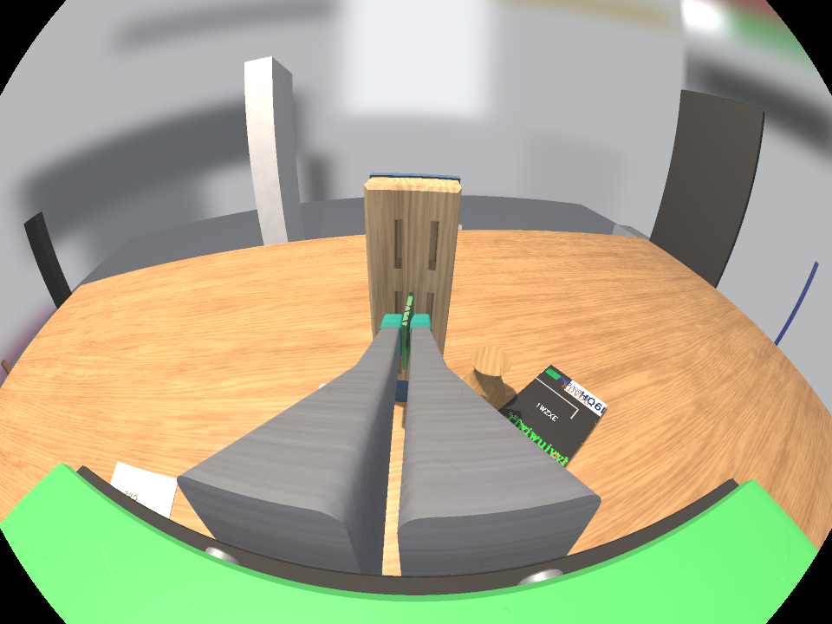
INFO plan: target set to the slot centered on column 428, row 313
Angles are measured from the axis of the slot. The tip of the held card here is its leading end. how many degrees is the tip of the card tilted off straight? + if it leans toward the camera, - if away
-6°
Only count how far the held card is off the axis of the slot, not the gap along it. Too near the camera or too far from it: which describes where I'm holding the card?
Too near the camera.
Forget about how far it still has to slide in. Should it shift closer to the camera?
No
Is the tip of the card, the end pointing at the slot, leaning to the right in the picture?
Yes
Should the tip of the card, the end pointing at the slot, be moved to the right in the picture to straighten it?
No
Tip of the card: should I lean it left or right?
Left.
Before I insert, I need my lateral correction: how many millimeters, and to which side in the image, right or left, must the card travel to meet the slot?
9.1 mm, right
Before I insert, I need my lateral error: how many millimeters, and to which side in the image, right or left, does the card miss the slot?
9.1 mm, left
